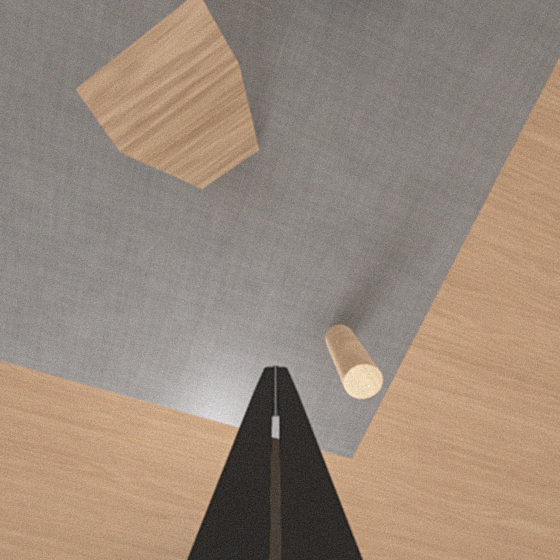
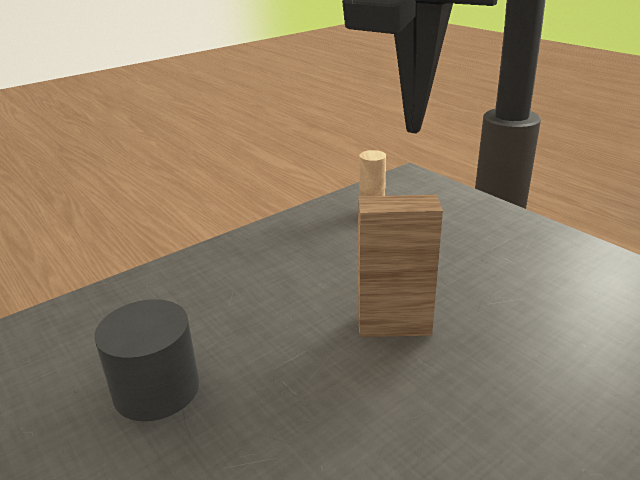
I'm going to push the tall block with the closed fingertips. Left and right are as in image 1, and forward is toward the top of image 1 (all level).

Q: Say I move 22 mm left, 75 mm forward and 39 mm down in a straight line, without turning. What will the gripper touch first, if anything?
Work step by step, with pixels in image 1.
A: Path of the gripper's tip: (275, 371) to (239, 224)
Height above the table: 131 mm to 93 mm
Nothing is in the way.
Answer: Nothing
